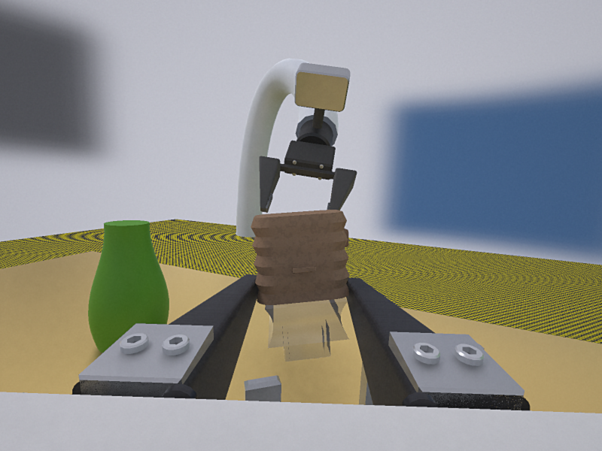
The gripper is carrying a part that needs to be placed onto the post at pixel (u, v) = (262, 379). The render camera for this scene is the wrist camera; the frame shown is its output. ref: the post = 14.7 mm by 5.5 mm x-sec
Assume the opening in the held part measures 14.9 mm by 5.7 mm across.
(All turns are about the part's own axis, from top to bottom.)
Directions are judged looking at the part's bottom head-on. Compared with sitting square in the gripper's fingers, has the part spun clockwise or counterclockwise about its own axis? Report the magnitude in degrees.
6.1° clockwise
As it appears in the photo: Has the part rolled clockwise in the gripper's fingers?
no
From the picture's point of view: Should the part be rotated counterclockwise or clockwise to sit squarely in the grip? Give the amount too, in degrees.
6.1° clockwise
